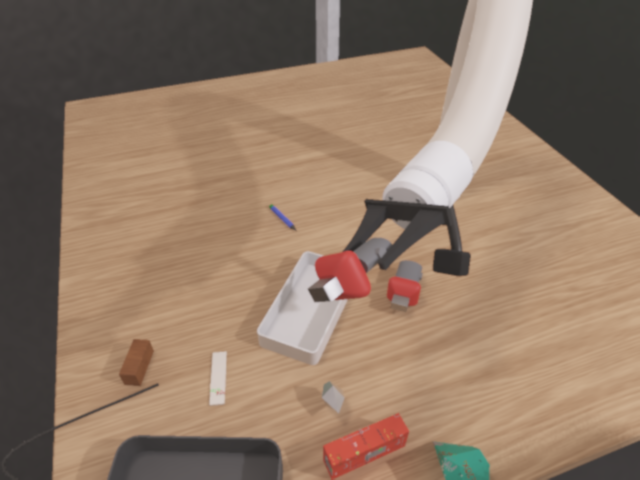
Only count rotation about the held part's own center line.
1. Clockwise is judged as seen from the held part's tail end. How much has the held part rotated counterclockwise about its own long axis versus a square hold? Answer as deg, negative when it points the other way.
-19
